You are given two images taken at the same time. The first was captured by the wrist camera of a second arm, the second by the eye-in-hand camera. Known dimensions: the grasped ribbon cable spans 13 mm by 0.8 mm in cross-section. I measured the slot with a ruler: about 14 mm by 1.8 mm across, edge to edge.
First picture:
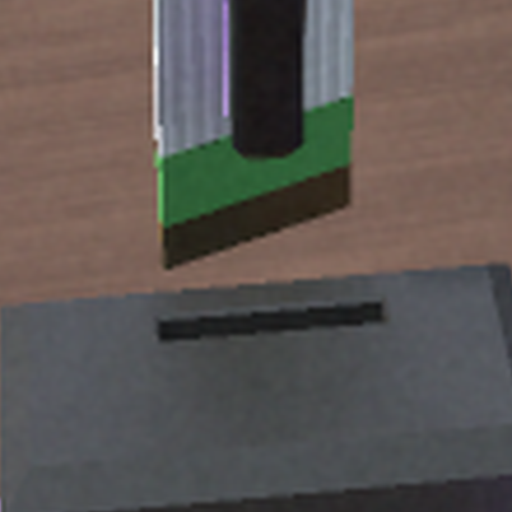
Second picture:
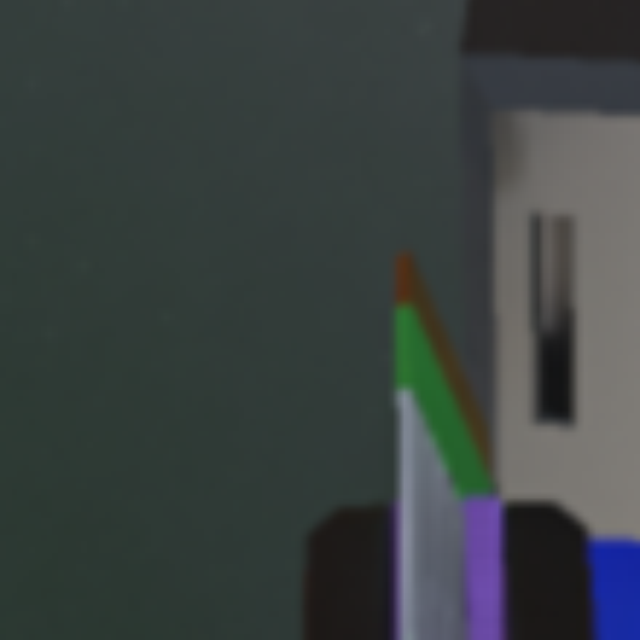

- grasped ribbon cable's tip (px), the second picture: (443, 343)
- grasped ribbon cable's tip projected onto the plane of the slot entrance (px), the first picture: (257, 252)
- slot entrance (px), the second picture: (552, 321)
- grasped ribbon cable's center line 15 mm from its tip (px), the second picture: (448, 560)
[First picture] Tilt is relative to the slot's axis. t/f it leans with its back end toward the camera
true
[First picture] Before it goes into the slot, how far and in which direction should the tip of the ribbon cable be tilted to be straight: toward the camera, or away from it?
7° toward the camera
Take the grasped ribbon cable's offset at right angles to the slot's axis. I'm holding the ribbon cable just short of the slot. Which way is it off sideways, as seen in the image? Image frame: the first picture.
Left.
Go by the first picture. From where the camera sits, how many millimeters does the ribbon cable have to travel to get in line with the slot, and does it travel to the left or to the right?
0.9 mm, to the right
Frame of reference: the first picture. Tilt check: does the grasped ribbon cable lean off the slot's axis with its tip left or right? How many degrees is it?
left, 1°
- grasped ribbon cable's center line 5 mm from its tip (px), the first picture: (256, 179)
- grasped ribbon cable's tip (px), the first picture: (256, 233)
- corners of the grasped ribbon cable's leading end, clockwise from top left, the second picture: (396, 254), (410, 250), (489, 429), (475, 433)
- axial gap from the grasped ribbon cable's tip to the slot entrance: 1.6 mm
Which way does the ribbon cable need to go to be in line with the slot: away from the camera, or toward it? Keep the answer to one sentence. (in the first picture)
It needs to go toward the camera.
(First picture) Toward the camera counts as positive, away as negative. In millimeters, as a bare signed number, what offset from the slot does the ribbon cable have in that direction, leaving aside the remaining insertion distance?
-5.8
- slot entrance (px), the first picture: (273, 318)
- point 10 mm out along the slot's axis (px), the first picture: (269, 192)
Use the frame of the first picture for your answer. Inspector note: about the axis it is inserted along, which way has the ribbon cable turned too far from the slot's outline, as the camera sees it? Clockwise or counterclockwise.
counterclockwise
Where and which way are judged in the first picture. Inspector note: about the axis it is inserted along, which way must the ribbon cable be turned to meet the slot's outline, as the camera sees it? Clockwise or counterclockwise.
clockwise
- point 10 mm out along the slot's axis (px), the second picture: (538, 461)
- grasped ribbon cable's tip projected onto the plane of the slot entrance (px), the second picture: (446, 322)
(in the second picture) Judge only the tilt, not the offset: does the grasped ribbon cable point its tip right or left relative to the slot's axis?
left
